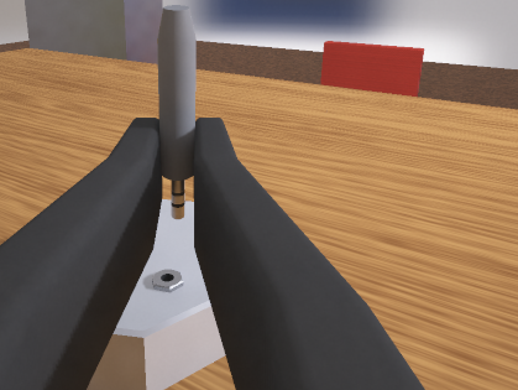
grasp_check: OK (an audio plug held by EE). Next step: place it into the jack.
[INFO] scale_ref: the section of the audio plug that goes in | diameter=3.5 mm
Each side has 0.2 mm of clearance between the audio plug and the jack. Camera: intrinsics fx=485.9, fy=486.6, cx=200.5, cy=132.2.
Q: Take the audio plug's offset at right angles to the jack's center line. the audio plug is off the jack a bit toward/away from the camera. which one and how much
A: toward, 3.5 mm
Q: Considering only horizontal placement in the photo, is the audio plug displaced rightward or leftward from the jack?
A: It's displaced rightward.
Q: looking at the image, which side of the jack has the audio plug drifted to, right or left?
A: right
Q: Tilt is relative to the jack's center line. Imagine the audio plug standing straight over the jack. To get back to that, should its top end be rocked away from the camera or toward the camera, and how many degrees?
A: Away from the camera, 7.0 degrees.
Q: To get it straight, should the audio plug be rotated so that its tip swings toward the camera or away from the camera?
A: Toward the camera
